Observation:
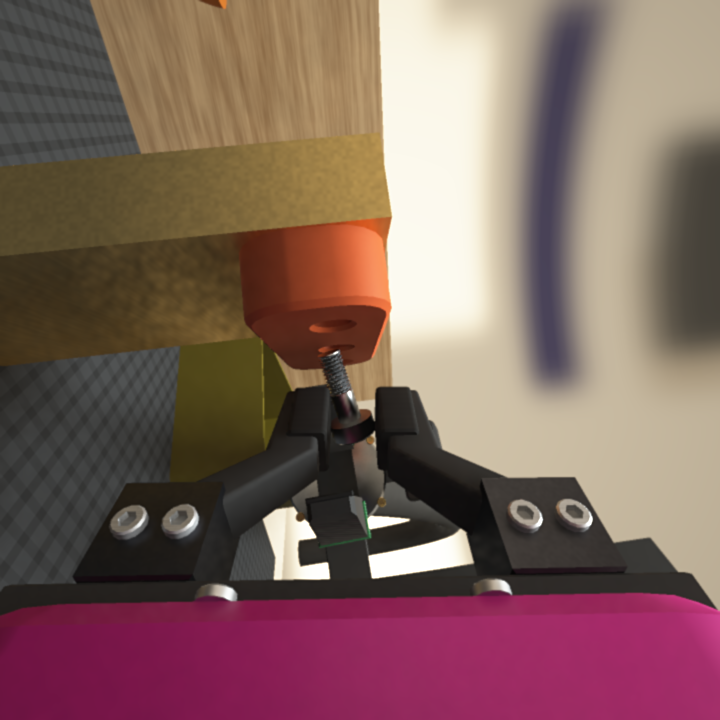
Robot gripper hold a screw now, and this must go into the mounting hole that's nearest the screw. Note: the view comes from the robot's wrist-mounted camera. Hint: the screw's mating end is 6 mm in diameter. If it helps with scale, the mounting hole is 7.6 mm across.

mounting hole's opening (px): [336, 348]
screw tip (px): [328, 352]
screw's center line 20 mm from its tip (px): [352, 426]
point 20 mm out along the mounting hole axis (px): [346, 428]
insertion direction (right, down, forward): [-0.12, -0.98, 0.16]
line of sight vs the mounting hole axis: 79°
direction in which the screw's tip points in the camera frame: [-0.29, -0.94, -0.20]
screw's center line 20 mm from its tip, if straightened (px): [337, 434]
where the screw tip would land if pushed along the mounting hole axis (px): [327, 348]
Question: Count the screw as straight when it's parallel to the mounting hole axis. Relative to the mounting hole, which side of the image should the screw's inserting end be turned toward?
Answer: Right
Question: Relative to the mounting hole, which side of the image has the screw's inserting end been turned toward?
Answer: Left
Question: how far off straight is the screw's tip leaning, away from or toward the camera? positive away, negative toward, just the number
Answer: -20°
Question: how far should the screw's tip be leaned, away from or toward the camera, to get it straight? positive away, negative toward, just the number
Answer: +20°
